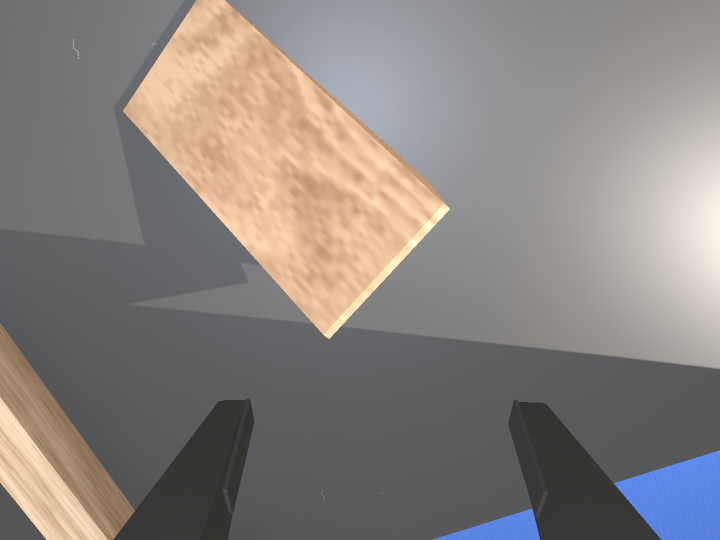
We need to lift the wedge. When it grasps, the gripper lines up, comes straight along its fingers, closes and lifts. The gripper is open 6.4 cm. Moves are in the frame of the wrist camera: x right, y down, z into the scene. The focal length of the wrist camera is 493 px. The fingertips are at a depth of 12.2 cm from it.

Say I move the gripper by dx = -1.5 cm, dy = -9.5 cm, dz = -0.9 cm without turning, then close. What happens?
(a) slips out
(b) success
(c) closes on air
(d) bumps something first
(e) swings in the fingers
c
